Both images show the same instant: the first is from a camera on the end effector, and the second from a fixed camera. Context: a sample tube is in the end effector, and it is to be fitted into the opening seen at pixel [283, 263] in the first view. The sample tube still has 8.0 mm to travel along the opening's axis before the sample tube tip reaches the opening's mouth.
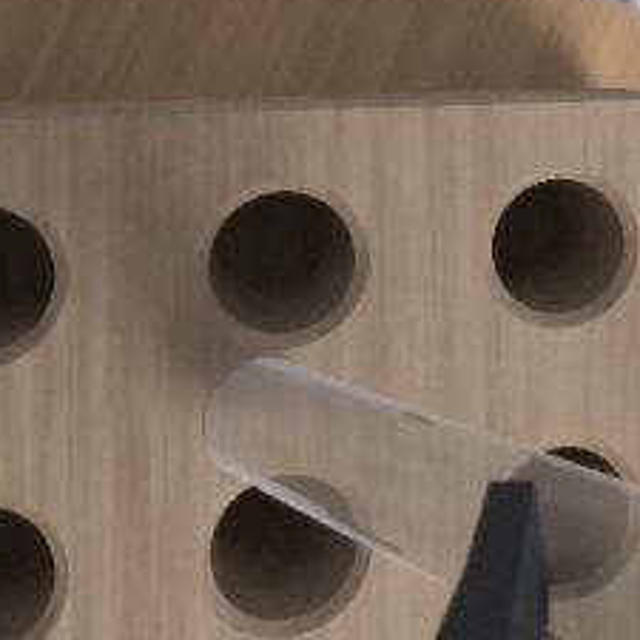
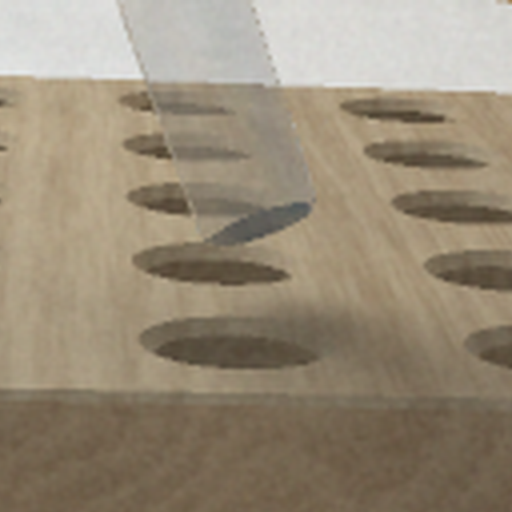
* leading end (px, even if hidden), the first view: (256, 415)
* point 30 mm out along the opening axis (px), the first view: (293, 301)
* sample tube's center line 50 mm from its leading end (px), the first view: (493, 519)
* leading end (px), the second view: (261, 224)
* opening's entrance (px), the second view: (236, 342)
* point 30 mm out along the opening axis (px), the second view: (246, 17)
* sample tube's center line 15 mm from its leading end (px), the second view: (211, 78)
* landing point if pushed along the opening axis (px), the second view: (258, 303)
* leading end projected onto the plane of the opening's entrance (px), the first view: (255, 400)
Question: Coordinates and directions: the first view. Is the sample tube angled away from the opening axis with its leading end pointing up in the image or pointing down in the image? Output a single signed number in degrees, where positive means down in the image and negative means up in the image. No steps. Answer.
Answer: +0.1
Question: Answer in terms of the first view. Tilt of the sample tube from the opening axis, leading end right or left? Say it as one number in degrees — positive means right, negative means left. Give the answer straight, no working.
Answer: -21.1
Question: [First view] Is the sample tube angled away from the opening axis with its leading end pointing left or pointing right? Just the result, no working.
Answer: left
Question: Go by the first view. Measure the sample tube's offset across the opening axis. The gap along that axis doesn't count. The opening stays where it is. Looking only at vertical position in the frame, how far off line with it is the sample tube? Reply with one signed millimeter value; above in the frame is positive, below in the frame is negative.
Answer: -15.1 mm
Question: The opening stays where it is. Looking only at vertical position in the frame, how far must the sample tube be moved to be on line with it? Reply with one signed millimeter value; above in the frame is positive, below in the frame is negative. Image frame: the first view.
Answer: +15.1 mm
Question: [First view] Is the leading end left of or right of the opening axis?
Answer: left
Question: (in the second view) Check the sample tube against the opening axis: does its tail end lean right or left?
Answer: left
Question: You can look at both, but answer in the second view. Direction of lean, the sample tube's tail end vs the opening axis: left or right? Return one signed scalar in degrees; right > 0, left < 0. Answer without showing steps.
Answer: -21.0
